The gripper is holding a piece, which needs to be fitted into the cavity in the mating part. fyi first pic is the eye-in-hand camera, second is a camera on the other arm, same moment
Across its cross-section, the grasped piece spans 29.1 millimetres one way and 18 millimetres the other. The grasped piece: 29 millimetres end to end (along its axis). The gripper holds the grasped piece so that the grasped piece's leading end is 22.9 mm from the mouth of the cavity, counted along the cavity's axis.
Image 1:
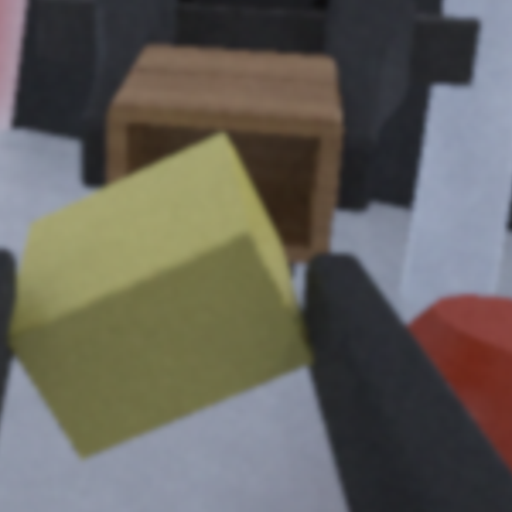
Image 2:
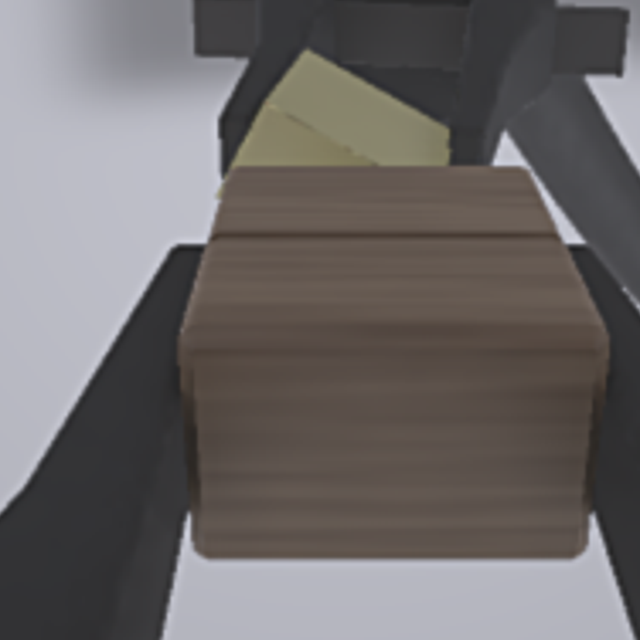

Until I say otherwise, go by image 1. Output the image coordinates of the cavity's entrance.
(219, 185)
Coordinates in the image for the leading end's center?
(155, 231)
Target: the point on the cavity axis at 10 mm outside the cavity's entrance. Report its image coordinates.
(214, 212)
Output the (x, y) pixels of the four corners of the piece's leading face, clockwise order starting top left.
(30, 221), (224, 131), (279, 241), (91, 324)
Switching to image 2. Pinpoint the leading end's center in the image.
(325, 199)
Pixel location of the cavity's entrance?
(378, 259)
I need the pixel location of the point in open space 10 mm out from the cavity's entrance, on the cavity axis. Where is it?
(375, 223)
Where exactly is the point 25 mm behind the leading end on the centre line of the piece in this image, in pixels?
(352, 139)
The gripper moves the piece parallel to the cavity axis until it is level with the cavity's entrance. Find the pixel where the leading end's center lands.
(321, 277)
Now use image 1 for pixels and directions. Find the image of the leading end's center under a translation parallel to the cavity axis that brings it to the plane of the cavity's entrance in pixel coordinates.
(176, 167)
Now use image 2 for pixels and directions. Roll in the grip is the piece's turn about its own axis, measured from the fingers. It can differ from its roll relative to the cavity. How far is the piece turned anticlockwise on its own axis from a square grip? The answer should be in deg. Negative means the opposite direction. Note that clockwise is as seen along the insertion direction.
28
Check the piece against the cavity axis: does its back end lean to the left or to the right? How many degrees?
right, 10°
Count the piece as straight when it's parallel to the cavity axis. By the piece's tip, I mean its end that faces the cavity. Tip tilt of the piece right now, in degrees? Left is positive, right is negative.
+10°
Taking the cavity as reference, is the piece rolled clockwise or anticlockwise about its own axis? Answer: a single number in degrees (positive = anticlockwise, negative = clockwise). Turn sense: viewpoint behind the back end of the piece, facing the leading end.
28
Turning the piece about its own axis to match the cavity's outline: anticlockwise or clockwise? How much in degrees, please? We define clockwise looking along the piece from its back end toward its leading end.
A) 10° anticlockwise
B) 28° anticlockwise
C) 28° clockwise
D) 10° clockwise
C
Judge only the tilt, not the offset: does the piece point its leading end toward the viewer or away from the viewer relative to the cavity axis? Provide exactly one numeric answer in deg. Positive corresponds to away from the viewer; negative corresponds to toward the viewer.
0
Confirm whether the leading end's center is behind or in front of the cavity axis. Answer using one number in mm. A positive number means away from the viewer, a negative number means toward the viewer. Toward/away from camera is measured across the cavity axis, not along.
2.4
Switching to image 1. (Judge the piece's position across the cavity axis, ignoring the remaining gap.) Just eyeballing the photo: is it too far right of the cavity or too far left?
It's too far left.
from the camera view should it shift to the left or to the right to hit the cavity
to the right
